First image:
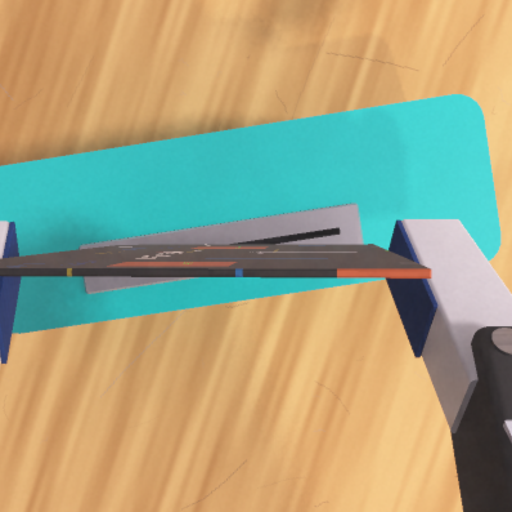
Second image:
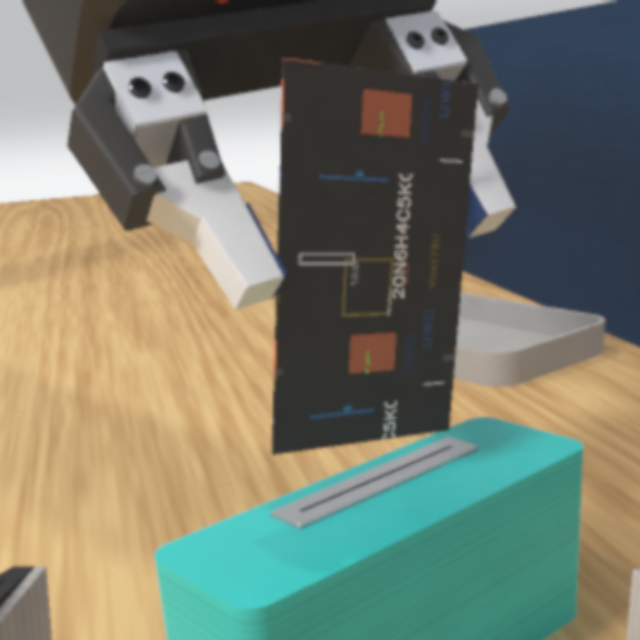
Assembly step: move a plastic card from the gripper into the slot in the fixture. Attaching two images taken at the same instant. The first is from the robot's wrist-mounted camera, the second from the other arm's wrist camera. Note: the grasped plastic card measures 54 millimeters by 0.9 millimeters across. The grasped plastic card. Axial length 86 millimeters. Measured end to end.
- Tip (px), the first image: (243, 246)
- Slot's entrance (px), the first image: (220, 248)
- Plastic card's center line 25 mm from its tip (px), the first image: (229, 250)
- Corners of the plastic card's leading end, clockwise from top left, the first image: (126, 244), (366, 244), (366, 248), (126, 248)
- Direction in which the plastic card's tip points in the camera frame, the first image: [0.18, -0.04, 0.98]
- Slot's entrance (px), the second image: (381, 476)
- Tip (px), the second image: (365, 441)
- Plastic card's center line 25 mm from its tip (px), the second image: (371, 342)
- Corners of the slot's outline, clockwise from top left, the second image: (300, 509), (447, 446), (452, 447), (304, 511)
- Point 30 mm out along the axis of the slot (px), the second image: (376, 364)
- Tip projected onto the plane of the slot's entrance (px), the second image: (367, 482)
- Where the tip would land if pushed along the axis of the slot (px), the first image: (241, 245)

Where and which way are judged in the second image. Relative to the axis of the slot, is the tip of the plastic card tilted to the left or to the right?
Left

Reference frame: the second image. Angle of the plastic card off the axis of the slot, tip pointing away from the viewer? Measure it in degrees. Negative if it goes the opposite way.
-6

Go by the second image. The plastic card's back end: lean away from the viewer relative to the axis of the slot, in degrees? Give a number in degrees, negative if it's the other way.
6

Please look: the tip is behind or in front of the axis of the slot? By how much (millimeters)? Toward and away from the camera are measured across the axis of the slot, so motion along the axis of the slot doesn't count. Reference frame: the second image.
3.3 mm in front

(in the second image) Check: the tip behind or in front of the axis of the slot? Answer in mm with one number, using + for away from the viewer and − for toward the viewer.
-3.3

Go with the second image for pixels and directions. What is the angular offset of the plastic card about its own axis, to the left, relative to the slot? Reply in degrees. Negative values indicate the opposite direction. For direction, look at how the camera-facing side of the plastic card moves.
8

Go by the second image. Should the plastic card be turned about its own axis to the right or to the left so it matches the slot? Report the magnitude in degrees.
8 degrees right

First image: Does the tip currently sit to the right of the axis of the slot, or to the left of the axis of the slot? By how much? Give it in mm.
4.7 mm right

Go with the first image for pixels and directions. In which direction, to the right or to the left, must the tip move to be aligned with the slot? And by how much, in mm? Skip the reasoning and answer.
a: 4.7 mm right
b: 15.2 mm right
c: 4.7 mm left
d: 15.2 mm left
c
